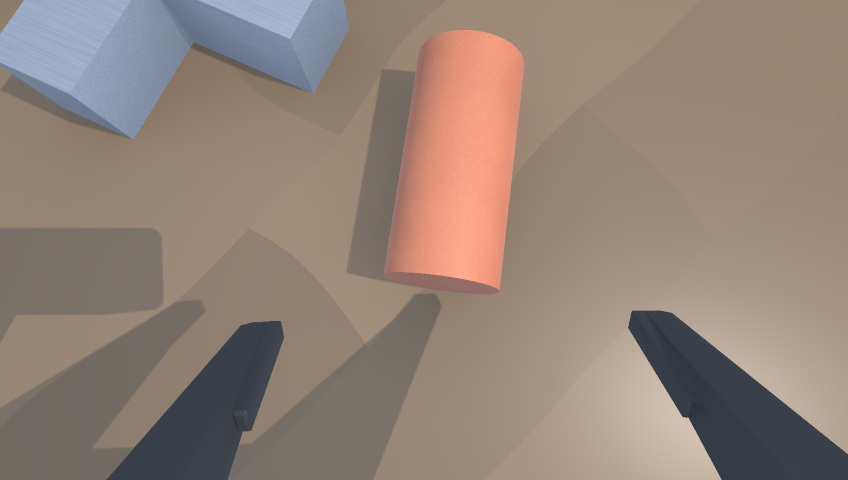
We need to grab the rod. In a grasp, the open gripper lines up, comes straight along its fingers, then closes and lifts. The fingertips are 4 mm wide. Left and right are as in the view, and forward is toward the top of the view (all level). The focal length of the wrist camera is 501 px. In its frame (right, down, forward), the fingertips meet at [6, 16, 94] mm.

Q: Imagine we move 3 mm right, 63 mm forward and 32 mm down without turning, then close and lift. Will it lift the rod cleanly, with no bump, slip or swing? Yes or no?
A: No
